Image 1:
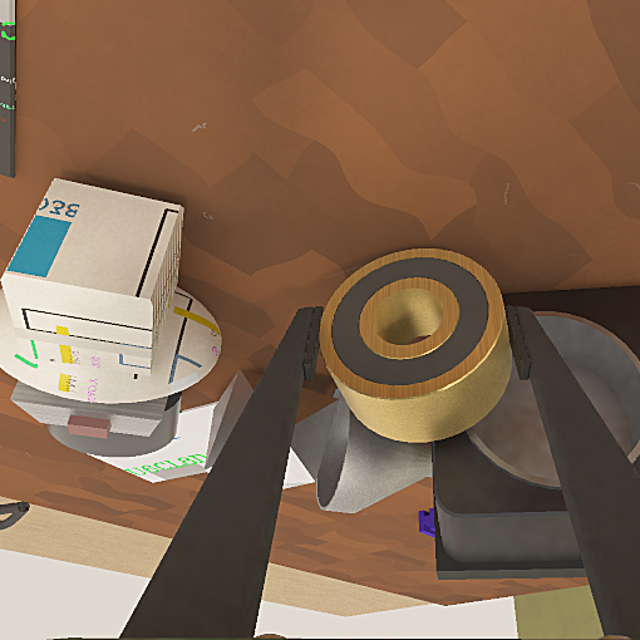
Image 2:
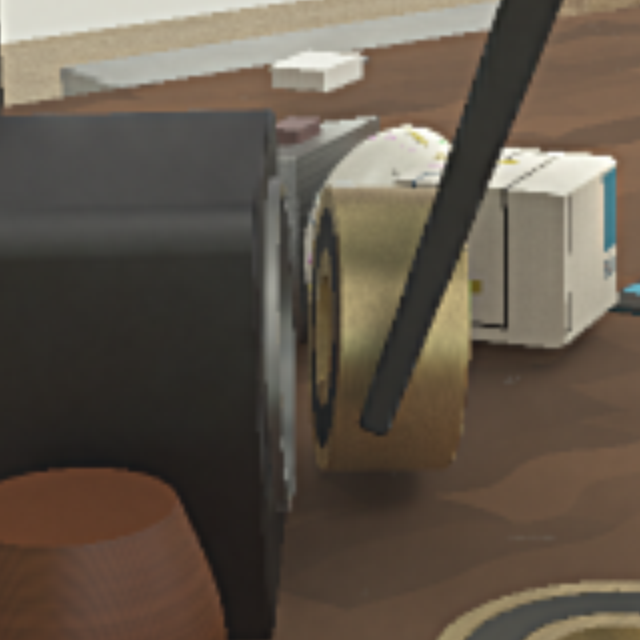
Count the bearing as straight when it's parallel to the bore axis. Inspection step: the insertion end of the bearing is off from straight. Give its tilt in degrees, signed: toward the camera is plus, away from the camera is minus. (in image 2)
9°

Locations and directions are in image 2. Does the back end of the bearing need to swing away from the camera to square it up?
No

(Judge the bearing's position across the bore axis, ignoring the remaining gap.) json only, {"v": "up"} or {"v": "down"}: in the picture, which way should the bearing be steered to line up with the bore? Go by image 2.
{"v": "down"}

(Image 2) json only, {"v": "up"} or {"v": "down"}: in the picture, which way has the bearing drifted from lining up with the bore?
{"v": "up"}

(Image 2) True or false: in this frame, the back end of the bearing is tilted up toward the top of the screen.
False

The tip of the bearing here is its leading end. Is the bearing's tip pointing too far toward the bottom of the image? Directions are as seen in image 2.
No

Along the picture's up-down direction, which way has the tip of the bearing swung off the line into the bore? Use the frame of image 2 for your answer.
Upward

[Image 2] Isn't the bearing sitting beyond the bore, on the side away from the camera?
Yes

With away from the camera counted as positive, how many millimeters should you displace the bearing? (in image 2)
-31 mm
